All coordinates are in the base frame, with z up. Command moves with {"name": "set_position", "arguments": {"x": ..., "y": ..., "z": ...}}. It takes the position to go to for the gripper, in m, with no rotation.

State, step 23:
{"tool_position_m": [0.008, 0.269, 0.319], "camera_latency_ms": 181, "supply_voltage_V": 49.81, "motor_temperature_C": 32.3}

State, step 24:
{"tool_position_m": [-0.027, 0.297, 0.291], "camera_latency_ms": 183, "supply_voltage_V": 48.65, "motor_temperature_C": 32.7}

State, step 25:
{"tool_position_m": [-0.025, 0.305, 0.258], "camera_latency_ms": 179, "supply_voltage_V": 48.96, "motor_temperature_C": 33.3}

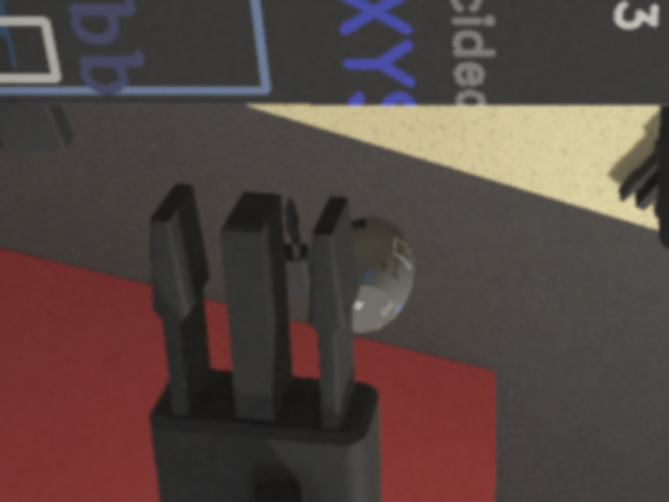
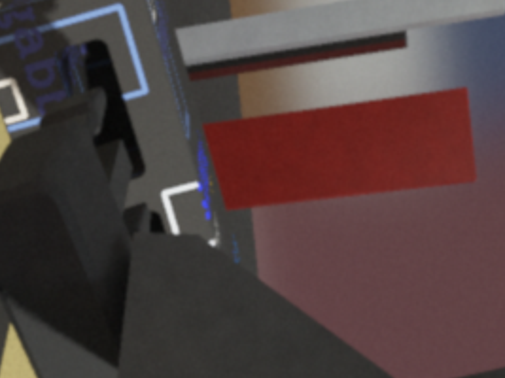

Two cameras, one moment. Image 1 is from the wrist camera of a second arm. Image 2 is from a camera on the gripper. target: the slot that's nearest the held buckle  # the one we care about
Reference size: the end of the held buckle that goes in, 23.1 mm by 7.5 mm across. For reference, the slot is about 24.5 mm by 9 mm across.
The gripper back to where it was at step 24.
{"name": "set_position", "arguments": {"x": -0.027, "y": 0.297, "z": 0.291}}
